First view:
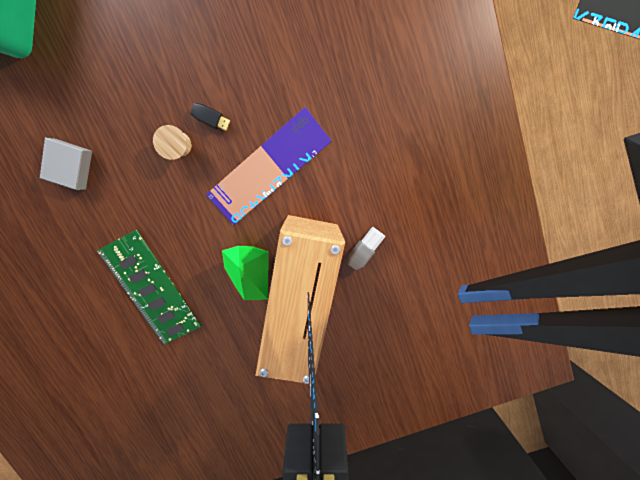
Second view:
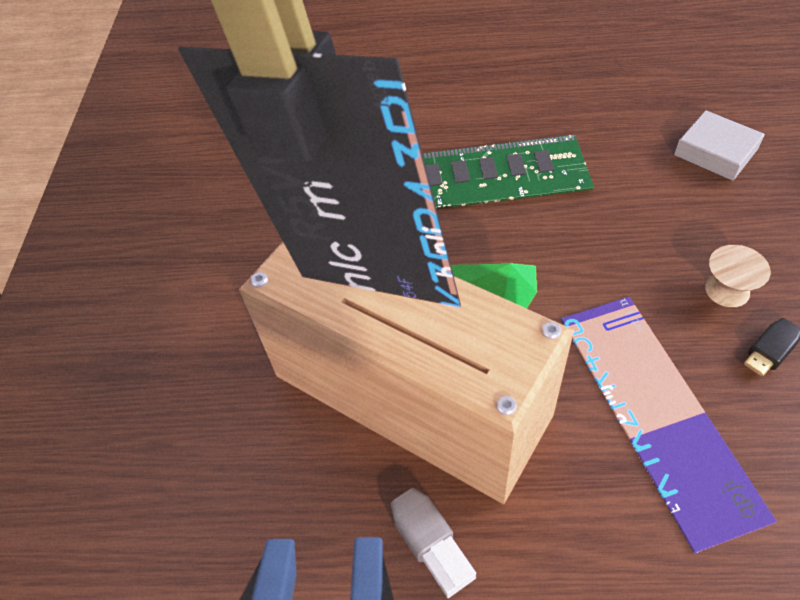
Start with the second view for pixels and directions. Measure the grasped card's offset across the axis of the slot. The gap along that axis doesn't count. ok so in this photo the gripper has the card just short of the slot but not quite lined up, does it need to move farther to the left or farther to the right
farther to the right
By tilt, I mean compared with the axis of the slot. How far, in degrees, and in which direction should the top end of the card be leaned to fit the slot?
8.2° to the right
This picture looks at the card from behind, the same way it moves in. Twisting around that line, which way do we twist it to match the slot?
Clockwise.
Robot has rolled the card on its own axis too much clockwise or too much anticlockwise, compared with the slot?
anticlockwise
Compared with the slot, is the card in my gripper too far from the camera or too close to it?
It's too far from the camera.
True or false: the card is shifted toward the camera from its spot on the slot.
False
